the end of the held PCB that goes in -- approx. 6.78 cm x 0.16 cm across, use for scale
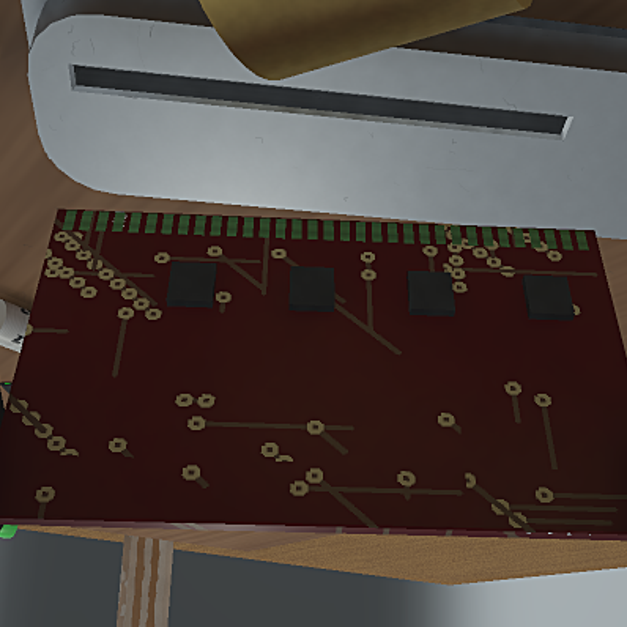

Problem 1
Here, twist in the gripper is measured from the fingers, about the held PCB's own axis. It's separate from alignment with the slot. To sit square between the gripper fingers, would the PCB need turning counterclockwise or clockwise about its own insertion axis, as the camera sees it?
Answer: Counterclockwise

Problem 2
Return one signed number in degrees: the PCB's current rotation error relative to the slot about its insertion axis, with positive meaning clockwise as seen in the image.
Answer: -4

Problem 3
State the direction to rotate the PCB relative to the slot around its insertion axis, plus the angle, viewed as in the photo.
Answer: clockwise, 4°

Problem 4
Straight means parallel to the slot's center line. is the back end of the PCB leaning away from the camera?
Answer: no

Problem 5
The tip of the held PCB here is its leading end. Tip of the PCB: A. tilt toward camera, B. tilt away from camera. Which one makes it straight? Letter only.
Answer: A

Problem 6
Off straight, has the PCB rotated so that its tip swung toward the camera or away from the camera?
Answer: Away from the camera
